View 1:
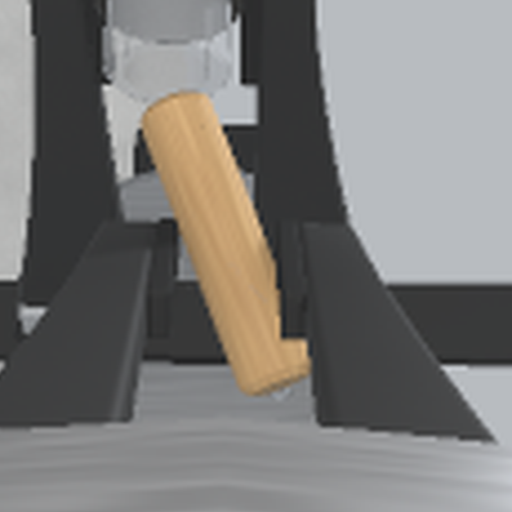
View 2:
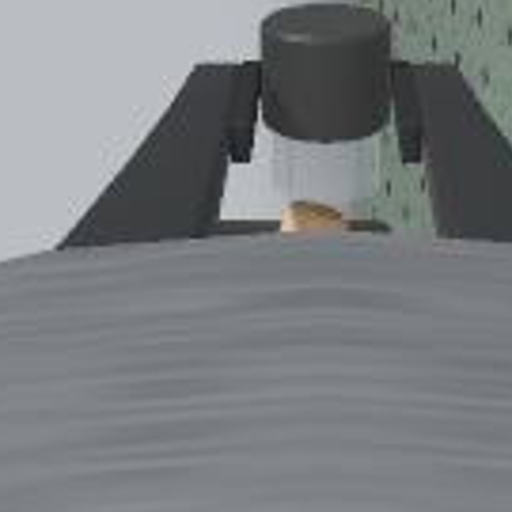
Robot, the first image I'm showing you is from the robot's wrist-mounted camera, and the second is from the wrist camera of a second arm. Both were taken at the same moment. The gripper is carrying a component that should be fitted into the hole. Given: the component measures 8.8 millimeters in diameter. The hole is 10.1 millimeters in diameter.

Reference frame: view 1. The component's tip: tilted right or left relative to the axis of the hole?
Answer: Left
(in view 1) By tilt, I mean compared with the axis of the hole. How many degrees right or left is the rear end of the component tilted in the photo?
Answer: 21° right.
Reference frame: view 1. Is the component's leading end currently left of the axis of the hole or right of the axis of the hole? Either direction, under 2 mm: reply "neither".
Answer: neither
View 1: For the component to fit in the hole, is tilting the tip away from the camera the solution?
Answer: Yes
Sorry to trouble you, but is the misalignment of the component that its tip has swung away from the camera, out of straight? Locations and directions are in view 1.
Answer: No
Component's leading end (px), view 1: (172, 105)
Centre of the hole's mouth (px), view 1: (166, 74)
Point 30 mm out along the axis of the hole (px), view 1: (158, 312)
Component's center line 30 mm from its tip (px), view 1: (263, 341)
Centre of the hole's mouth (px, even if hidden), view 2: (326, 183)
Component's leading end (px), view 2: (321, 209)
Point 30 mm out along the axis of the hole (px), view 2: (326, 368)
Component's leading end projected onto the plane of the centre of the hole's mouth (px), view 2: (321, 188)
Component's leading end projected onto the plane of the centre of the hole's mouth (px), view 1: (173, 81)
